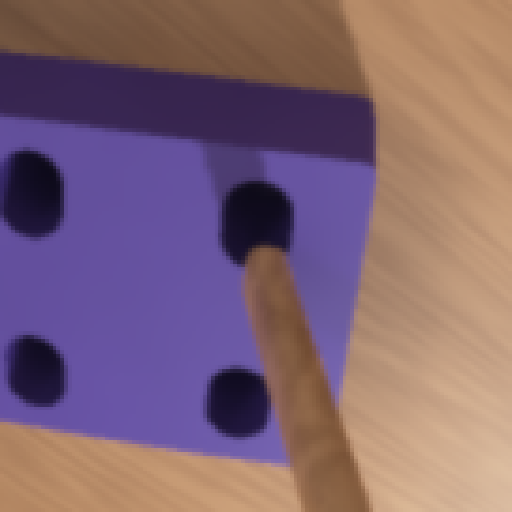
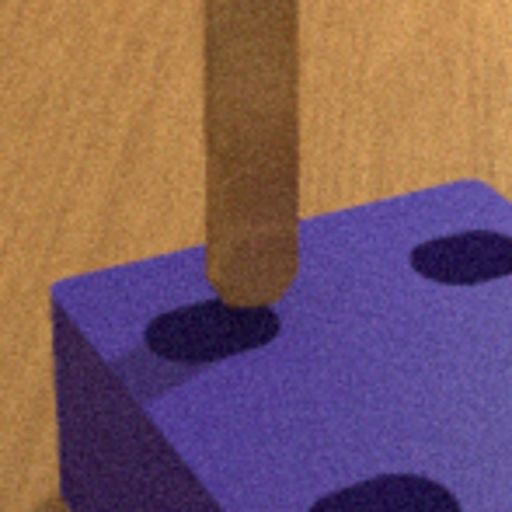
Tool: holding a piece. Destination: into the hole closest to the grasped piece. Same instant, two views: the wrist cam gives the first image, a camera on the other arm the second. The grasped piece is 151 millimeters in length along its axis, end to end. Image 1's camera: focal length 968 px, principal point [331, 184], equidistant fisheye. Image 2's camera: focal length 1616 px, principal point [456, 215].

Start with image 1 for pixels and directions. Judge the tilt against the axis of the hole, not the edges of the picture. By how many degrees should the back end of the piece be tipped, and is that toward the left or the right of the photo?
18°, toward the left.

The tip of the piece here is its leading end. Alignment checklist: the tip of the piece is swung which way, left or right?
left

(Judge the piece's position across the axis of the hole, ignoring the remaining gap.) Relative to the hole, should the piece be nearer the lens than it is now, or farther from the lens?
Nearer

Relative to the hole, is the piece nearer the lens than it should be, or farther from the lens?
Farther

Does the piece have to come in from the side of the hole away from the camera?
Yes

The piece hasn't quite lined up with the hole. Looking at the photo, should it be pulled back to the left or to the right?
It should be pulled back to the left.

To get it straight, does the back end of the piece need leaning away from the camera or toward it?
Toward the camera
